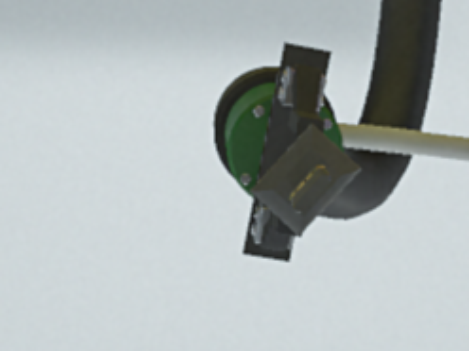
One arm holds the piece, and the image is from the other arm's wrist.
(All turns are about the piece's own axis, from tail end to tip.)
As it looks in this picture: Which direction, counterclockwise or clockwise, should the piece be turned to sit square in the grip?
Counterclockwise

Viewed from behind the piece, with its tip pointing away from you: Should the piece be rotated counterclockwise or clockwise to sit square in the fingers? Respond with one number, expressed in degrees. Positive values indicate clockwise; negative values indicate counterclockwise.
32

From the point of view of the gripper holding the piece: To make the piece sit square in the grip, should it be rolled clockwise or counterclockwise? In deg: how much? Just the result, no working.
Clockwise, 32 deg

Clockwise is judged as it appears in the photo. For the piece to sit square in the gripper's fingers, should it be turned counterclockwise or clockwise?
Counterclockwise
